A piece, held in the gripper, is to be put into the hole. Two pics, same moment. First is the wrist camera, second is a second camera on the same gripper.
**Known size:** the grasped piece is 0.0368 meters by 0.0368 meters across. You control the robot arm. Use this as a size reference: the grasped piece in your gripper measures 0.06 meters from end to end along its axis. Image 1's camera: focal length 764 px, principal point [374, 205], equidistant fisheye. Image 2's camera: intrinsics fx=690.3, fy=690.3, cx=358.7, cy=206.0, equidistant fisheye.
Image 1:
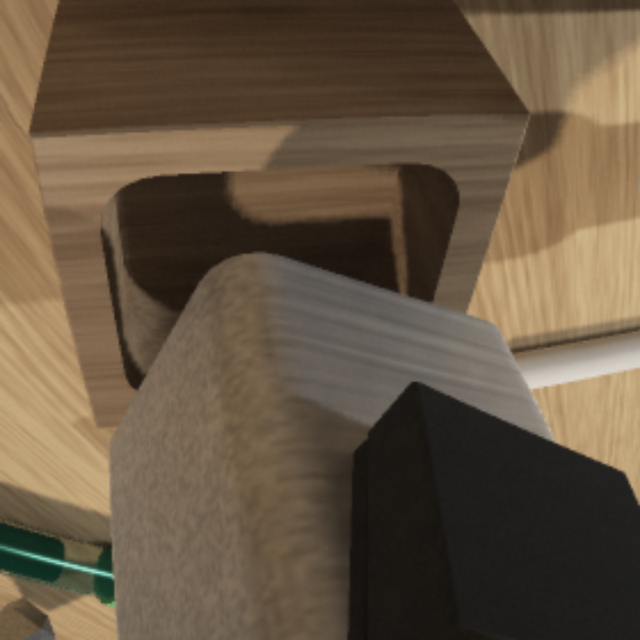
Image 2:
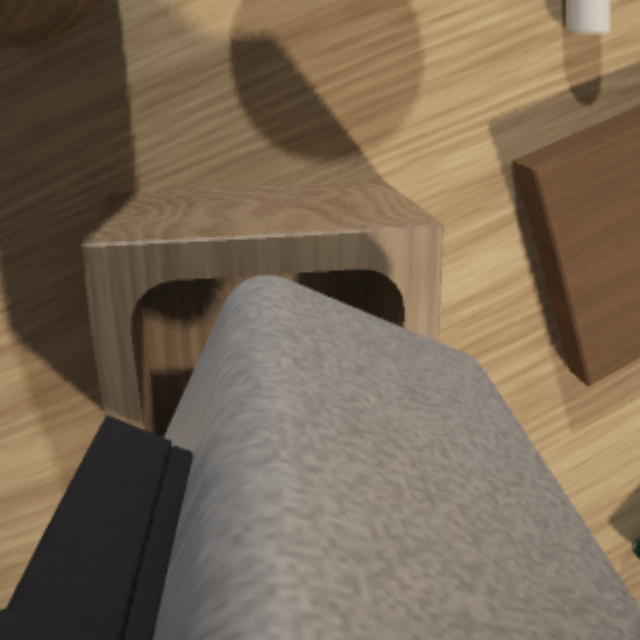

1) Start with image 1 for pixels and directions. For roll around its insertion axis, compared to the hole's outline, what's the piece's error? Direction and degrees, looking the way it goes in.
Clockwise 26°
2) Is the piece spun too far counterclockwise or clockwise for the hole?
Clockwise
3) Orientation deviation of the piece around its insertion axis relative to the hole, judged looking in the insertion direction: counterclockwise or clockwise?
clockwise
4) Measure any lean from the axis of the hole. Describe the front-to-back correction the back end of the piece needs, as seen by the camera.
Leaning away from the camera
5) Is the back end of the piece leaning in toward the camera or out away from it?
toward
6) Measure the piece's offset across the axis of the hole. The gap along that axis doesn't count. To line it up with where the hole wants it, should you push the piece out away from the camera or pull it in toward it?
Pull in
